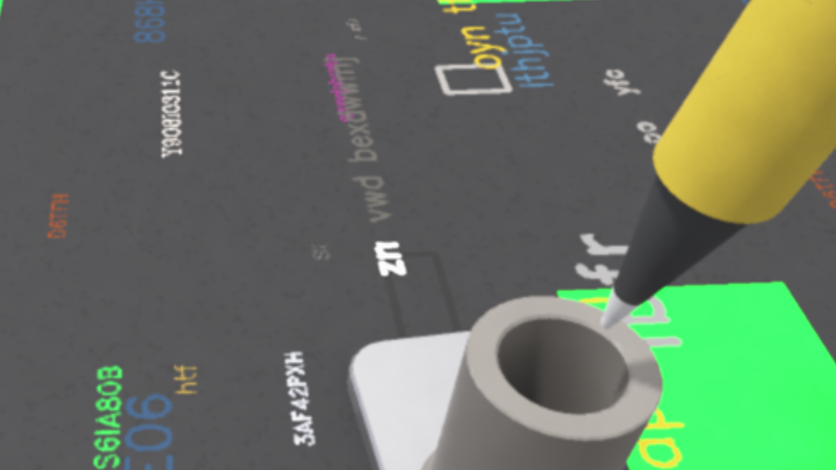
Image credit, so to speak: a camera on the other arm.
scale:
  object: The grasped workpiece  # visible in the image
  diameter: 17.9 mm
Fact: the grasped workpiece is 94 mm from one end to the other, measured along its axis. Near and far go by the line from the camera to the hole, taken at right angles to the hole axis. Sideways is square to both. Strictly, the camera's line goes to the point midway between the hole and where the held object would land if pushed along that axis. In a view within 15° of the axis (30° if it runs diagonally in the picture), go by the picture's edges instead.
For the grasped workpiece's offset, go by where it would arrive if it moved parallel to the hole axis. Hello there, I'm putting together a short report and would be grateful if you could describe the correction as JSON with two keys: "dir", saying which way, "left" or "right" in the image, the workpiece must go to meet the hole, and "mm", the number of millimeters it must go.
{"dir": "left", "mm": 3.9}
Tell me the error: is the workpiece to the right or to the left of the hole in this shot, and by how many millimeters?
To the right, 3.9 millimeters
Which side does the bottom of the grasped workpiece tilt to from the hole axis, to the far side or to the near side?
Far side
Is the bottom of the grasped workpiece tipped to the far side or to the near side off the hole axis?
Far side
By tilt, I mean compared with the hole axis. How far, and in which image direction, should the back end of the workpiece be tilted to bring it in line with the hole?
9° to the left
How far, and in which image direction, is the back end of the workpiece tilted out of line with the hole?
9° to the right
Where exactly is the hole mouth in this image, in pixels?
[563, 362]
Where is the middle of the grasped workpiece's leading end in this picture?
[605, 324]
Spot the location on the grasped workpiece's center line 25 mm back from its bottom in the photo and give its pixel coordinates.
[683, 221]
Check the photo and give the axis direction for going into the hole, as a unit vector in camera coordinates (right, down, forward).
[0.02, 0.66, 0.75]
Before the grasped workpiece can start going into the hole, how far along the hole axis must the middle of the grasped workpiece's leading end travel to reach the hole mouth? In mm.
12.6 mm
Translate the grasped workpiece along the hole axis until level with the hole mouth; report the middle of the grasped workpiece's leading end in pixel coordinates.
[584, 373]
